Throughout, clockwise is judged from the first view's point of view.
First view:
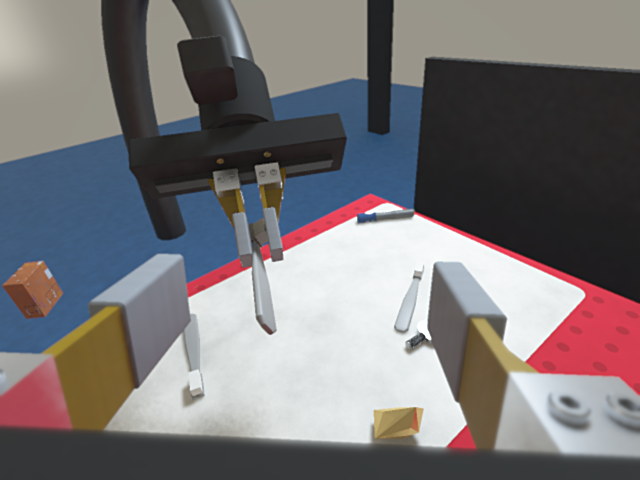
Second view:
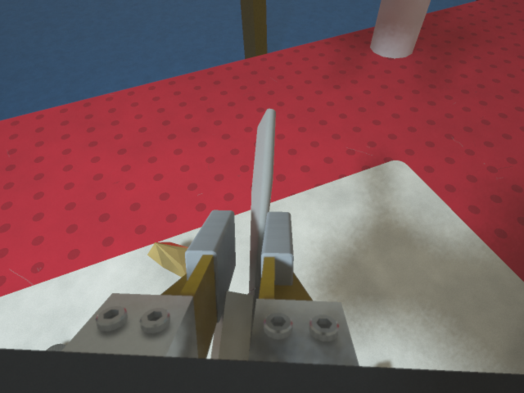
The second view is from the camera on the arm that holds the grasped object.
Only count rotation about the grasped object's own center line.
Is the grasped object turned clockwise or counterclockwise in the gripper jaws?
counterclockwise
